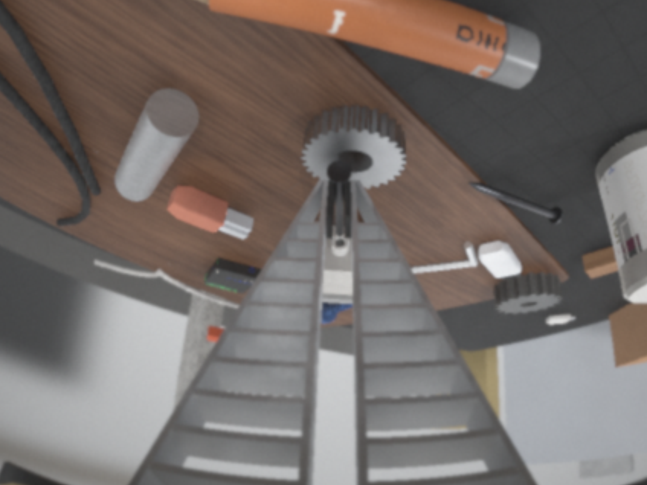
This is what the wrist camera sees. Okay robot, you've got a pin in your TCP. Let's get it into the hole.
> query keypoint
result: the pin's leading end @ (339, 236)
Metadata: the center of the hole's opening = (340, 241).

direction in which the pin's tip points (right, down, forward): [-0.02, 0.53, 0.85]
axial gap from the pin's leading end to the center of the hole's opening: 1 mm
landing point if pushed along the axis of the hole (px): (339, 237)
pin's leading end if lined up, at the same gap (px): (340, 240)
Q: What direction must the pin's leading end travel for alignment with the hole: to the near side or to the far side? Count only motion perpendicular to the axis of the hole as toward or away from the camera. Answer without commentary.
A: near side
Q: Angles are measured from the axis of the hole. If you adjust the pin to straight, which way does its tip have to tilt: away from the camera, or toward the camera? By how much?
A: Toward the camera, 3 degrees
